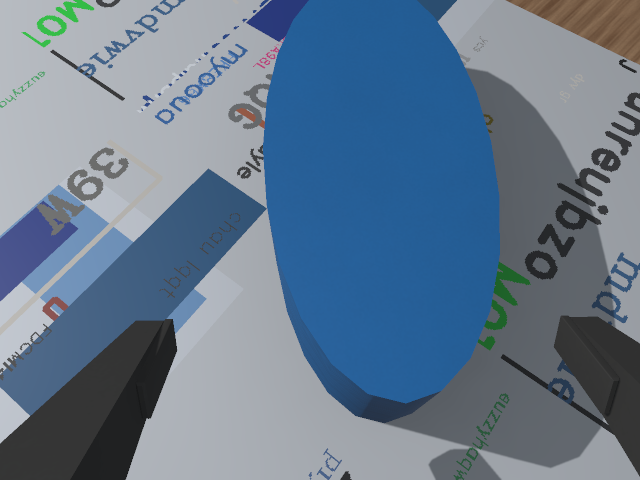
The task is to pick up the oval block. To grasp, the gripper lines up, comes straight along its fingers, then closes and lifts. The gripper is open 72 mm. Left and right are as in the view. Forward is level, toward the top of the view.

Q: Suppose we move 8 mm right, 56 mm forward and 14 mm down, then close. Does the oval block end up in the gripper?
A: No.

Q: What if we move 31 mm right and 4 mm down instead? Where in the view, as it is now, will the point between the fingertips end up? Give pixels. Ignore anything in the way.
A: (521, 338)

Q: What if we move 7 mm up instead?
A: (370, 321)

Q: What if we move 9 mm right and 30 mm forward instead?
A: (403, 196)

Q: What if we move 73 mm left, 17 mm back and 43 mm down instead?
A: (61, 444)

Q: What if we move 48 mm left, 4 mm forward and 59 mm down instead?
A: (185, 372)
